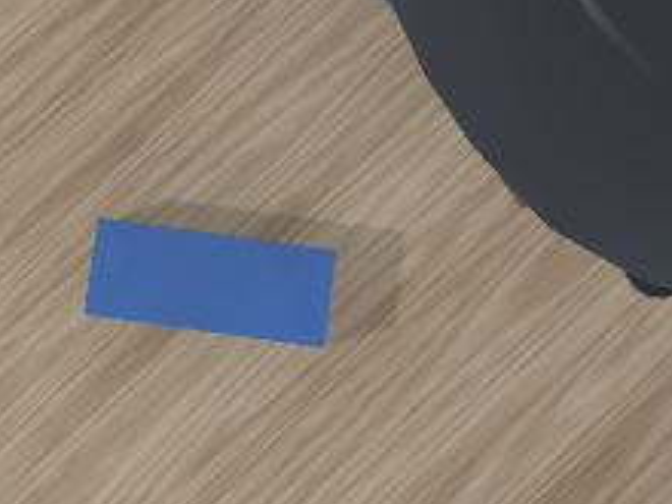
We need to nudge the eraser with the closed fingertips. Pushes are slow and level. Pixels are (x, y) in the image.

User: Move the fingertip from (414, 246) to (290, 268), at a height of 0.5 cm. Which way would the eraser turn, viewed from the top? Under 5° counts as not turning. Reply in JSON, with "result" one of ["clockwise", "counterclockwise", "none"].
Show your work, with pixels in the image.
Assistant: In the image, it goes mostly left.
The center of mass is at (210, 283).
The push's line passes through the center of mass.
Pushing left, through the center of mass, slides it with almost no turn.
Answer: {"result": "none"}
